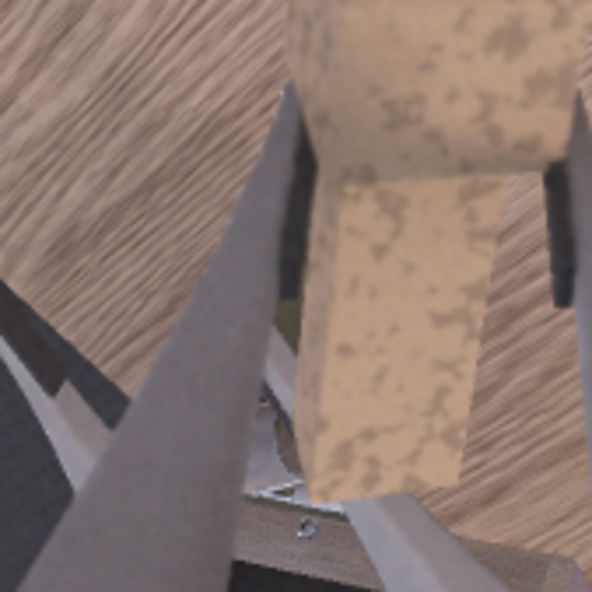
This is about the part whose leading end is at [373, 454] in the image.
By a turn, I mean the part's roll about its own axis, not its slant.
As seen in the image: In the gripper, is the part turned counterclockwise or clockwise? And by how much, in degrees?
counterclockwise, 16°
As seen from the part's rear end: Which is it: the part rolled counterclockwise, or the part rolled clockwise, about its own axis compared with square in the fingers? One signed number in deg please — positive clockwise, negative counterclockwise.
-16
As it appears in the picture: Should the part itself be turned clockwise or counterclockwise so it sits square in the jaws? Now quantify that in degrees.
clockwise, 16°
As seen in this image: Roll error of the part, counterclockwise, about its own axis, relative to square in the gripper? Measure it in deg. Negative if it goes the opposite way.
16
